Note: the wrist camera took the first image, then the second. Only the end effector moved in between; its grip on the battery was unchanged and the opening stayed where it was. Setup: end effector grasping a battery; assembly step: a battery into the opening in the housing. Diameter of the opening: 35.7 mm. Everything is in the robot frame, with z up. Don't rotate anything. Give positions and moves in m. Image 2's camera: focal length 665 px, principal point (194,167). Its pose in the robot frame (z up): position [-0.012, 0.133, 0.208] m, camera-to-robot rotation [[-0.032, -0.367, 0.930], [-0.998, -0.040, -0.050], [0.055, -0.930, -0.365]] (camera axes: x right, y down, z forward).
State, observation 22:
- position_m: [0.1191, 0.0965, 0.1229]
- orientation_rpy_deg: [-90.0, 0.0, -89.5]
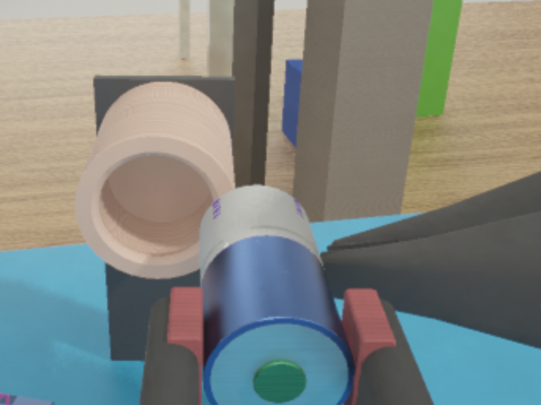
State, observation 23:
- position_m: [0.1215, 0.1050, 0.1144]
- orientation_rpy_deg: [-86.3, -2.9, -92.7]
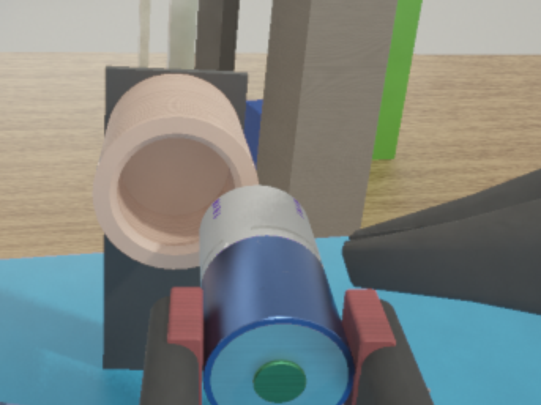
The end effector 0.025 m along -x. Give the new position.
[0.0965, 0.1050, 0.1144]
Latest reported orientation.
[-86.3, -2.9, -92.7]
